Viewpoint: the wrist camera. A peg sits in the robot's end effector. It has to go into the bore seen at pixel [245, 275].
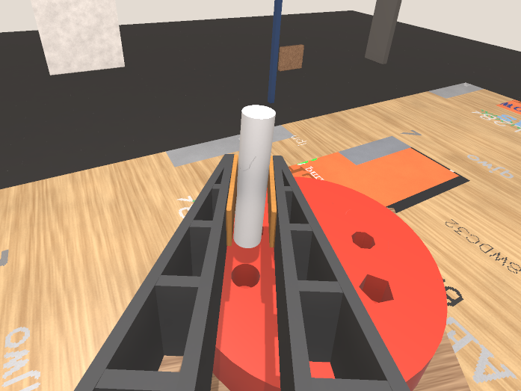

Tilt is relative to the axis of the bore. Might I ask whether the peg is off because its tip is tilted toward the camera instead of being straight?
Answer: Yes

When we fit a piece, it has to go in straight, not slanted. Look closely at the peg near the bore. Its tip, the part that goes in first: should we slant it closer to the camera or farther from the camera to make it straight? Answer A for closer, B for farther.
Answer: B

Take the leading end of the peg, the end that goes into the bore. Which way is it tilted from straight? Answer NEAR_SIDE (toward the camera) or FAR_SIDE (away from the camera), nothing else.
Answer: NEAR_SIDE

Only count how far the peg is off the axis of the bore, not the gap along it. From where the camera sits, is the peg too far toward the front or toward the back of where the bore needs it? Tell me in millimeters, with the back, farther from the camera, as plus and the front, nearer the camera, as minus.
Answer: +10.8 mm

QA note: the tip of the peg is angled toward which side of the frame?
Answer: Left
